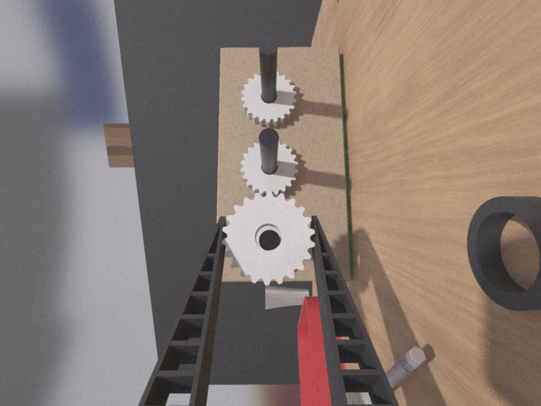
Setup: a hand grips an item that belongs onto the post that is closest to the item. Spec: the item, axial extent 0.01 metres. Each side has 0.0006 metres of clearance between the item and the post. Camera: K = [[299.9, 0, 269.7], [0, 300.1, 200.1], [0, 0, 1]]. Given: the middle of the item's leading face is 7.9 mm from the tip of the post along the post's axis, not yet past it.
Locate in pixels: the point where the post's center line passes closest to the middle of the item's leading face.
[269, 239]
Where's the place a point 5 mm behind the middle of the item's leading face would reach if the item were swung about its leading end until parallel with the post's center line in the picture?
[268, 237]
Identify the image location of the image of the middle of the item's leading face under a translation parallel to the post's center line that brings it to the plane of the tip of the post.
[268, 239]
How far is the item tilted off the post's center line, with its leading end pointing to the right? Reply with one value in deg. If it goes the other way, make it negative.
1
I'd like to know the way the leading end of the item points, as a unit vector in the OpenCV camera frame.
[0.01, 0.19, 0.98]
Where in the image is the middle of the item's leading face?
[268, 238]
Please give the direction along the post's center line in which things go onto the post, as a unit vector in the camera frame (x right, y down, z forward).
[0.00, 0.17, 0.99]
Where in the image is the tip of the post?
[269, 240]
